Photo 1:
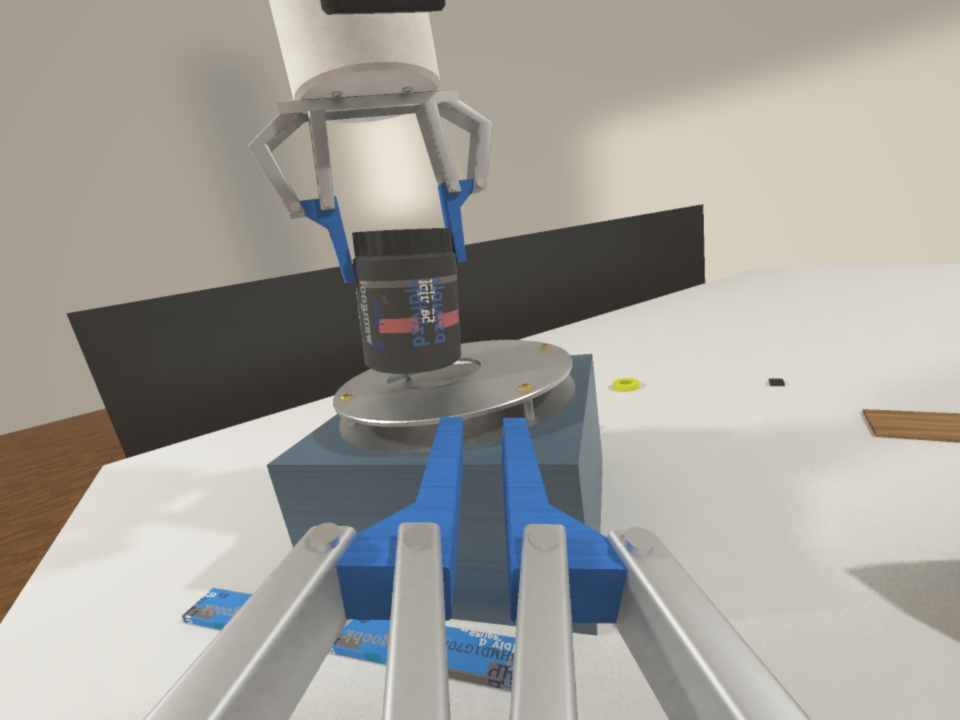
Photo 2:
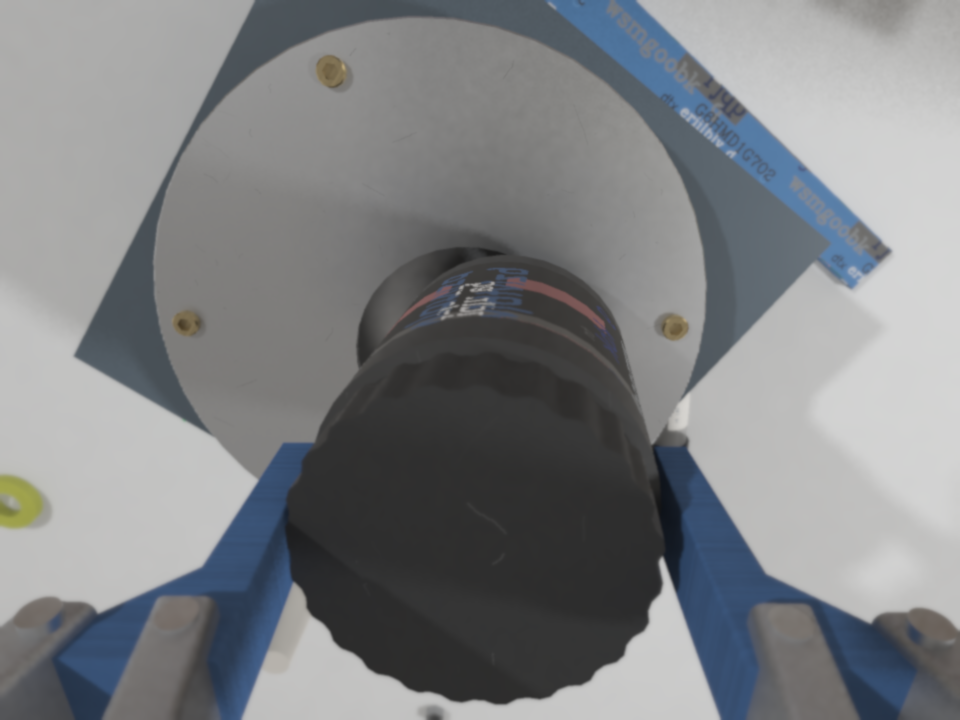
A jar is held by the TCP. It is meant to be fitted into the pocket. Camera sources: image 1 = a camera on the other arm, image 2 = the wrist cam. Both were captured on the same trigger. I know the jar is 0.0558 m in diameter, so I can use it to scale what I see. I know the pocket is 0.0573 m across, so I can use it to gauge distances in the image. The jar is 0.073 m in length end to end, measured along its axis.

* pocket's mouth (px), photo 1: (434, 372)
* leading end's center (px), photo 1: (414, 360)
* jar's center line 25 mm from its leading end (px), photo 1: (410, 318)
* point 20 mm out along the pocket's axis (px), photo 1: (427, 340)
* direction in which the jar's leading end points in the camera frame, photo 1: [0.05, 0.96, 0.27]
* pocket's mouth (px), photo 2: (466, 356)
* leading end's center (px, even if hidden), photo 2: (509, 367)
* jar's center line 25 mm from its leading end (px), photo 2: (499, 411)
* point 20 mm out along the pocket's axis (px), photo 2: (463, 389)
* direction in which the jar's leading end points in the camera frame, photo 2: [0.12, -0.36, 0.93]
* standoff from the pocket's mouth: 10 mm
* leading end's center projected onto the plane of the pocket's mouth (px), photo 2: (508, 350)
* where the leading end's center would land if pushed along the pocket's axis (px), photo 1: (417, 377)
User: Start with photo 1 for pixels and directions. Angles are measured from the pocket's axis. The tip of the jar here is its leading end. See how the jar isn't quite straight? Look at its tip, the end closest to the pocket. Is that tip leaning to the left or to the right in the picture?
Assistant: Left
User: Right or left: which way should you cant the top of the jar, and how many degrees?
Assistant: Left, 6 degrees
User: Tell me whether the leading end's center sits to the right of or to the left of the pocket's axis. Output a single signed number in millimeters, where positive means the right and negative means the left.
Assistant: -10
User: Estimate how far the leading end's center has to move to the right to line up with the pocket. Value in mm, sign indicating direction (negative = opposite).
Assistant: 10
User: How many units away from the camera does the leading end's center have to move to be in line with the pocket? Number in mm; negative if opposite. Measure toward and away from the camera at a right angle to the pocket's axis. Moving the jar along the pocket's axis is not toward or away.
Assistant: 3
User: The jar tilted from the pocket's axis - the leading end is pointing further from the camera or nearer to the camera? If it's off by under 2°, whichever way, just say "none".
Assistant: none
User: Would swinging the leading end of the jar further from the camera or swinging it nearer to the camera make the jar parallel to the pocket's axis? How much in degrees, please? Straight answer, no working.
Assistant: nearer, 1°
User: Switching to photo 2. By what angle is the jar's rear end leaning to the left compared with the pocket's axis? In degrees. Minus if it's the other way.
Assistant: 6
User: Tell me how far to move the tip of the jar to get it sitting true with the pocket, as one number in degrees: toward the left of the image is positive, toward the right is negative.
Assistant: 6°
